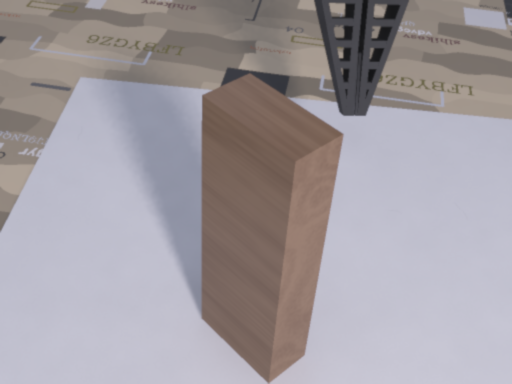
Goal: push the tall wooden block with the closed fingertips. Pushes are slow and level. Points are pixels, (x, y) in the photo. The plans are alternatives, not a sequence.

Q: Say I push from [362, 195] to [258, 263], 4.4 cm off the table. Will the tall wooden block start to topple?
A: Yes

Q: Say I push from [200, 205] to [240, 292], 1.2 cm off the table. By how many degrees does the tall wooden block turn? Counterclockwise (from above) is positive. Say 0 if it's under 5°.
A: 0
